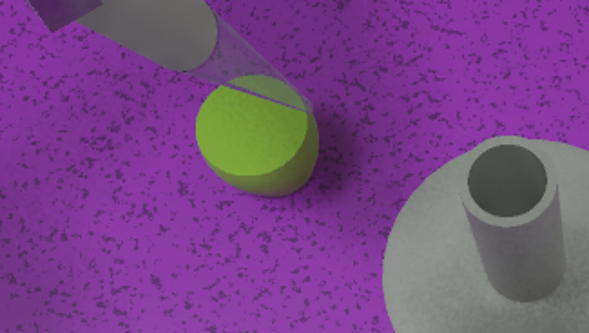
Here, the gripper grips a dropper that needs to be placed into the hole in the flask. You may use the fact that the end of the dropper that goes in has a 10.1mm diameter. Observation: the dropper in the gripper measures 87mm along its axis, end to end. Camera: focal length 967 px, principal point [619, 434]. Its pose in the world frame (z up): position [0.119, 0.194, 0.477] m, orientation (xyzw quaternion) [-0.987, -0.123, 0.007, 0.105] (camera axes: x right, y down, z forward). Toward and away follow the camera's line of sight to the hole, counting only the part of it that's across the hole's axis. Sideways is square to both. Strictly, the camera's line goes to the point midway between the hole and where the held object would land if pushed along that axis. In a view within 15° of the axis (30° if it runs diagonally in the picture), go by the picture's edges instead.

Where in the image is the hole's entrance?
[507, 180]
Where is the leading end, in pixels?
[307, 107]
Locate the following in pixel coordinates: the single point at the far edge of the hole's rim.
[493, 147]
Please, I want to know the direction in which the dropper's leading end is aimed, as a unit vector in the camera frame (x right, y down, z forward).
[0.10, -0.09, 0.99]
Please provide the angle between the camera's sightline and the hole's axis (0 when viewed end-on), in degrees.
27°
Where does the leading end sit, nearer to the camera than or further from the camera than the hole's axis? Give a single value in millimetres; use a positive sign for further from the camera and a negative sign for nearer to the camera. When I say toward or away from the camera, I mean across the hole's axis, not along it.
19.2
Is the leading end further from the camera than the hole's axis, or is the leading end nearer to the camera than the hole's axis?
Further
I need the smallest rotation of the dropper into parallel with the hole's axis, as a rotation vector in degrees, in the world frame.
[-18, 2, 0]
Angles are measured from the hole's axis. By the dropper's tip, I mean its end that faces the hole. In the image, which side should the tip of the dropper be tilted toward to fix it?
Left
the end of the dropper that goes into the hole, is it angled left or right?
right
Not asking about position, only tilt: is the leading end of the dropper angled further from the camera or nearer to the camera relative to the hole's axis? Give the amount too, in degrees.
Further, 14°
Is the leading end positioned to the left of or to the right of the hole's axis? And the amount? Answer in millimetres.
Left, 28.9 mm
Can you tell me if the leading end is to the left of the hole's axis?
Yes
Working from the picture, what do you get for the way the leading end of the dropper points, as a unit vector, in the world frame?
[0.03, 0.31, -0.95]
